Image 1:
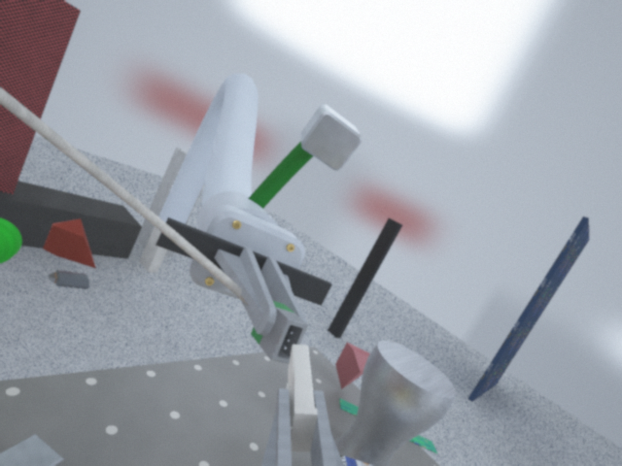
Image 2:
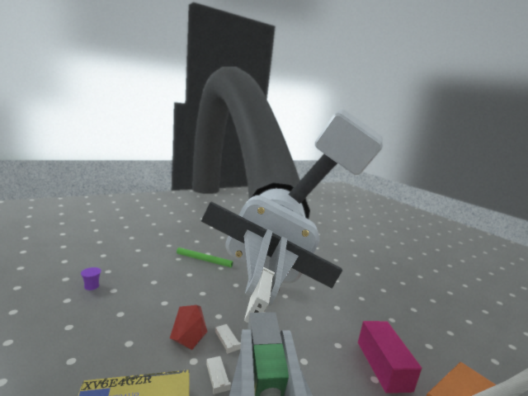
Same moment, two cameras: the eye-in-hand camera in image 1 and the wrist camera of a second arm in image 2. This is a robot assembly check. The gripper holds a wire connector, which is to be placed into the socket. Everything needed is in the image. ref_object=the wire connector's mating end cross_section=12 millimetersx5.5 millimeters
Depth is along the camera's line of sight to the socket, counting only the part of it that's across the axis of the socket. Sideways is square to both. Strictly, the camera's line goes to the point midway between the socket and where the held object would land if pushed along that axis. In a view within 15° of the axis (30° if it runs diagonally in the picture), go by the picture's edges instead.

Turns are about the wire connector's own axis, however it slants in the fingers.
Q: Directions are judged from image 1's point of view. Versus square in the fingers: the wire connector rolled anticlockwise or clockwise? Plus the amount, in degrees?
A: 0.0°

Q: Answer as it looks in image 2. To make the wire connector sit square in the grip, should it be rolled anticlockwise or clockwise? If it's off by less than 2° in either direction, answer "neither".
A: neither

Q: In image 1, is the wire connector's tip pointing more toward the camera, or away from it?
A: Away
